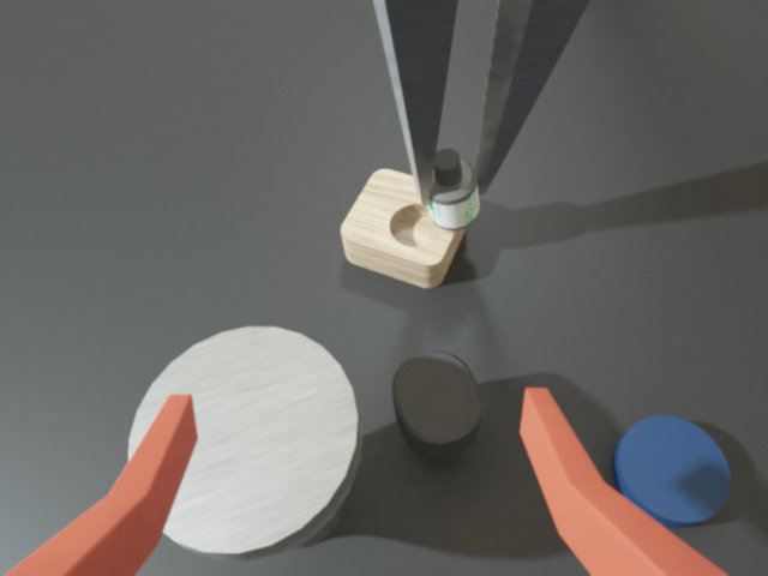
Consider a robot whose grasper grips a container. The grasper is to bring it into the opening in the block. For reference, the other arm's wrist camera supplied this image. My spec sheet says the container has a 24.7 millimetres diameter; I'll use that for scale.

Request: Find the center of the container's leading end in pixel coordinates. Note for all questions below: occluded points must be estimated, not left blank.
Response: (454, 212)
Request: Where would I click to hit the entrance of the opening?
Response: (416, 225)
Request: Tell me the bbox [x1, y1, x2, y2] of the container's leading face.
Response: [434, 195, 475, 229]
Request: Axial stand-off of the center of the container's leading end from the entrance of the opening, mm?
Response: 2.8 mm
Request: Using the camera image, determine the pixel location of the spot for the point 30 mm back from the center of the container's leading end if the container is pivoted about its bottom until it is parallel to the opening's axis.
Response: (456, 170)
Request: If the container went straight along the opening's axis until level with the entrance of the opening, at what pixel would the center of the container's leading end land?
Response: (454, 215)
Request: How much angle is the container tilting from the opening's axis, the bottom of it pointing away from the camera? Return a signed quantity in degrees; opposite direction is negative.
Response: +2
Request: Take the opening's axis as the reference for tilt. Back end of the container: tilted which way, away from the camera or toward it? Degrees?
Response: Toward the camera, 2°
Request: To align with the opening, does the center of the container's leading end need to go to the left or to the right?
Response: left
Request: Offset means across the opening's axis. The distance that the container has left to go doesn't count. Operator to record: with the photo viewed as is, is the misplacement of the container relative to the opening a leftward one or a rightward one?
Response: Rightward
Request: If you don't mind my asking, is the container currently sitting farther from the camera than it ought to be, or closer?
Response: farther
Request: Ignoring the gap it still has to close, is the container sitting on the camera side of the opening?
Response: No
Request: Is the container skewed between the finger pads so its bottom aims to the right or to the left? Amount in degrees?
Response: right, 12°
